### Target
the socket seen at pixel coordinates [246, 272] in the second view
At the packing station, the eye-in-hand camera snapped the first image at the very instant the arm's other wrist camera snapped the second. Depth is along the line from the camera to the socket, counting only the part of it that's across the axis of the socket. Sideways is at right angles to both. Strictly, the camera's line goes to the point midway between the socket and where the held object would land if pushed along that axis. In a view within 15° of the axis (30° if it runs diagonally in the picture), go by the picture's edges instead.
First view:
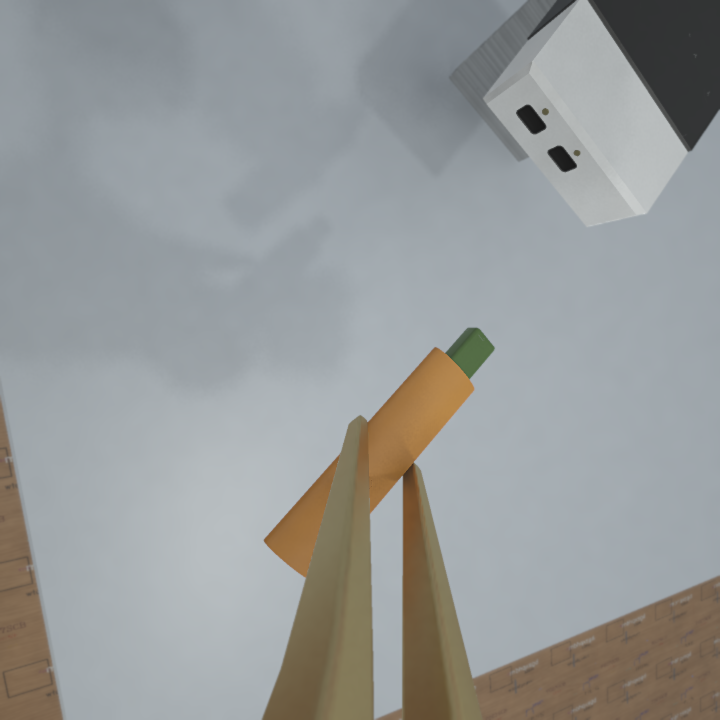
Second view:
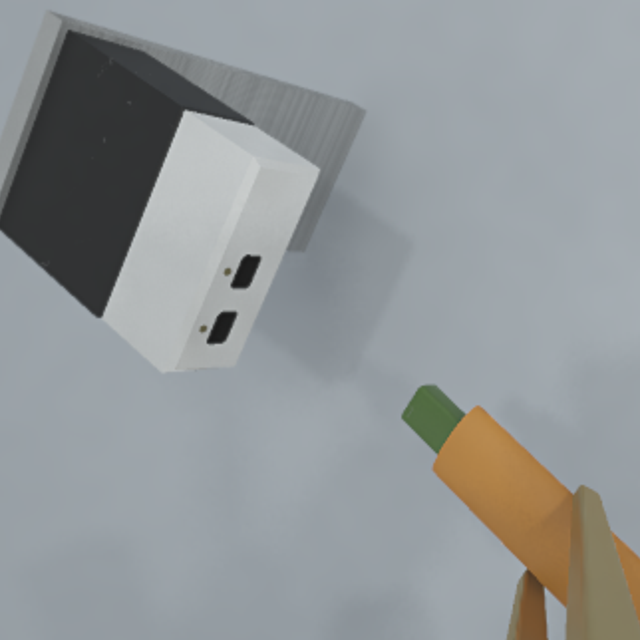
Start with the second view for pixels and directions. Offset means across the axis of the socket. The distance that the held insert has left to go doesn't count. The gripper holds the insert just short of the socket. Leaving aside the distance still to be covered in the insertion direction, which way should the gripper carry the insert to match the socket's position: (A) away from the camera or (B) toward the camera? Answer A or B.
A
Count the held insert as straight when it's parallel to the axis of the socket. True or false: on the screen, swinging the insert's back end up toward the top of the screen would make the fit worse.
False
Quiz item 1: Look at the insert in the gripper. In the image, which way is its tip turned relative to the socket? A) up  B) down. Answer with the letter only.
A
